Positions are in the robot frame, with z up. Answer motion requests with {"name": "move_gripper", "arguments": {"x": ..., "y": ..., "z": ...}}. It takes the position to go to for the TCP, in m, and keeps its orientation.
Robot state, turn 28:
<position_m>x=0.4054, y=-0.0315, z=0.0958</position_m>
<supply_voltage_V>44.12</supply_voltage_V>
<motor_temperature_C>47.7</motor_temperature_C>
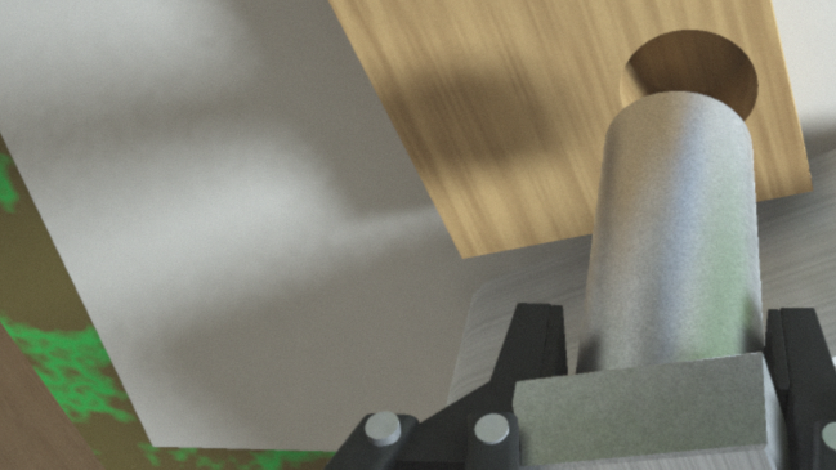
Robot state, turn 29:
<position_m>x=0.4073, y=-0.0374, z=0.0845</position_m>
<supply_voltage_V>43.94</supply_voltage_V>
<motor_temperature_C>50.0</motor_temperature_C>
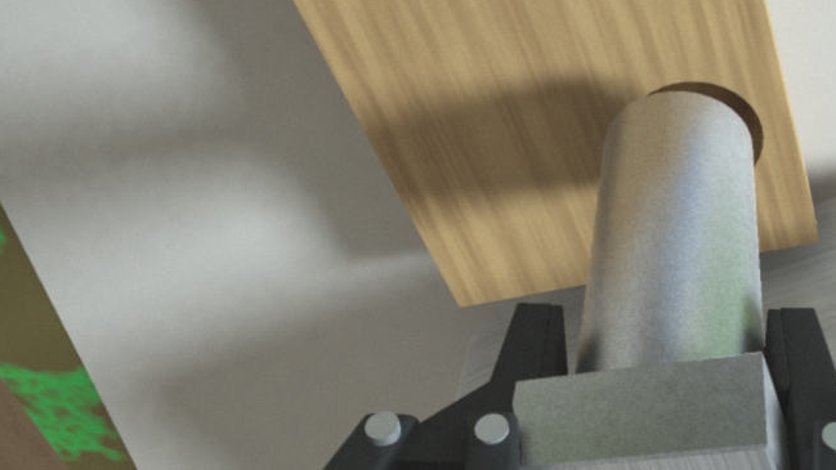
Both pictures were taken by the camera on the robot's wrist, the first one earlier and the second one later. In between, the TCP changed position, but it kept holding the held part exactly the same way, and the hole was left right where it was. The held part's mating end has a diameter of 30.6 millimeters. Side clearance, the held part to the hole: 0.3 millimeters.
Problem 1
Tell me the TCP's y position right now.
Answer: -0.0374 m
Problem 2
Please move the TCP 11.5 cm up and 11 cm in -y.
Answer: {"name": "move_gripper", "arguments": {"x": 0.4073, "y": -0.1474, "z": 0.1995}}
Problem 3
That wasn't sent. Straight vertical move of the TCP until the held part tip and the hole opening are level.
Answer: {"name": "move_gripper", "arguments": {"x": 0.4073, "y": -0.0374, "z": 0.0743}}
